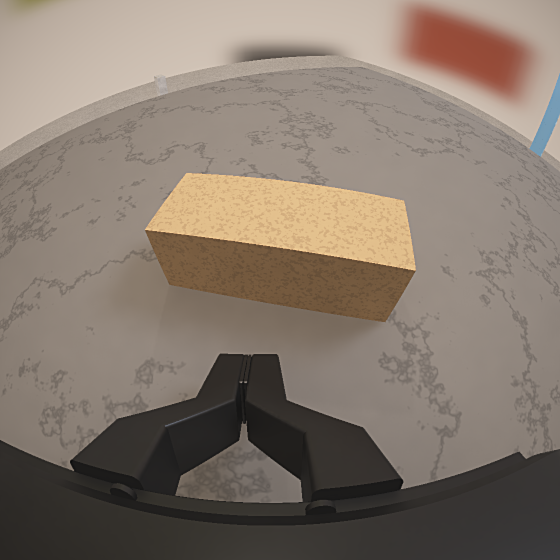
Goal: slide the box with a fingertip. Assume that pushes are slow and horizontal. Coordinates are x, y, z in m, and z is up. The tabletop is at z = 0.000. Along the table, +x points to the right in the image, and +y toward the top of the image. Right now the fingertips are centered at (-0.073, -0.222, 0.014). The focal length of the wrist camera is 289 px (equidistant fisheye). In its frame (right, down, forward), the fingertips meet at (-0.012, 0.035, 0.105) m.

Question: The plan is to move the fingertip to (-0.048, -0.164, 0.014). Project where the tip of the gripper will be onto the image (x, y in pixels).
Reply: (308, 258)

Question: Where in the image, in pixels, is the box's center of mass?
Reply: (281, 242)

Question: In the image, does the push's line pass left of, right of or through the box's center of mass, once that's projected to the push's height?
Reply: Right of it

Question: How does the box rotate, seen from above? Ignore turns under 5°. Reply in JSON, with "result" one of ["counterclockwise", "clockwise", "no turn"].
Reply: {"result": "counterclockwise"}

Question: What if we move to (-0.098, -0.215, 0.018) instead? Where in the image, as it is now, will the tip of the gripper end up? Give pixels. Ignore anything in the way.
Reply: (185, 348)

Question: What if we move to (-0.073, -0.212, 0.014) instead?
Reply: (250, 349)
